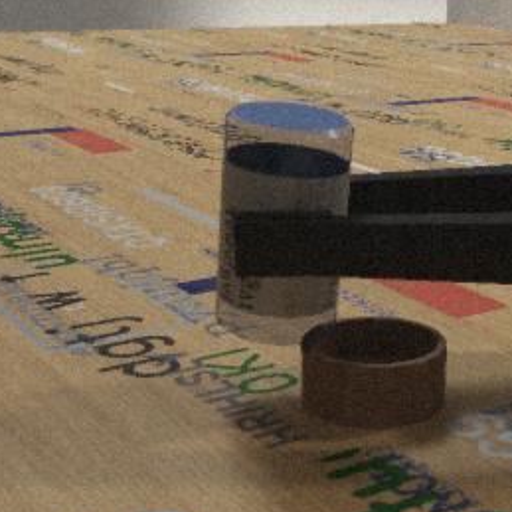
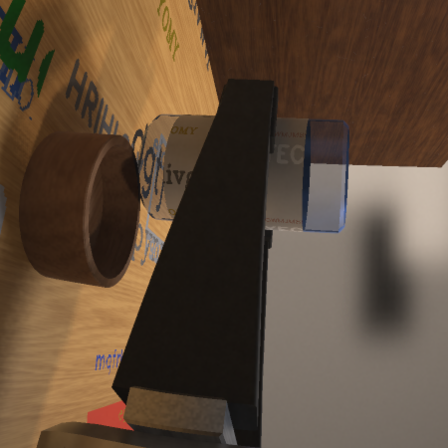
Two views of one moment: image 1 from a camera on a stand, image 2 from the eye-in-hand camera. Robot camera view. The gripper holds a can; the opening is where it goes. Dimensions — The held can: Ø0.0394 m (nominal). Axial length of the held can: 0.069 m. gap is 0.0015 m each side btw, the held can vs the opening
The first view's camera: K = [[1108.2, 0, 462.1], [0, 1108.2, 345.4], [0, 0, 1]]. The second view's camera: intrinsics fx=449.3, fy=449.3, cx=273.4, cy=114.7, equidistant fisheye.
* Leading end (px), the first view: (275,322)
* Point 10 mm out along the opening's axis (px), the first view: (374,311)
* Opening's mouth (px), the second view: (116,211)
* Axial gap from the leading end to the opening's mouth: 4 mm
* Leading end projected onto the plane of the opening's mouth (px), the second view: (147,165)
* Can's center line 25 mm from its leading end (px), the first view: (280,251)
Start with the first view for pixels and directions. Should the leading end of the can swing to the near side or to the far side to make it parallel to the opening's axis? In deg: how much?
4° to the near side
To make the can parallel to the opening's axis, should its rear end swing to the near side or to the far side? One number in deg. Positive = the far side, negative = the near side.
4
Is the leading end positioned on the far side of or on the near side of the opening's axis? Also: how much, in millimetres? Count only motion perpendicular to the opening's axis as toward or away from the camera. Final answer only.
6 mm to the far side
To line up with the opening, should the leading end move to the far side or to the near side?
Near side
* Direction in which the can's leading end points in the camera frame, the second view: [-0.99, -0.03, 0.14]
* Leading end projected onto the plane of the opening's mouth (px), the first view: (275,334)
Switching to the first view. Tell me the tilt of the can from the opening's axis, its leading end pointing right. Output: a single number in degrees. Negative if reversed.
-5
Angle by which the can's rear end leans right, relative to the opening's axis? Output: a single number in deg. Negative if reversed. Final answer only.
5
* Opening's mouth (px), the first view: (374,340)
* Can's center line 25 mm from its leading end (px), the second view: (221,170)
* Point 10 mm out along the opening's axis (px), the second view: (146,214)
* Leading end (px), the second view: (157,166)
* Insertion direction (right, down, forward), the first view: [-0.04, 0.93, 0.36]
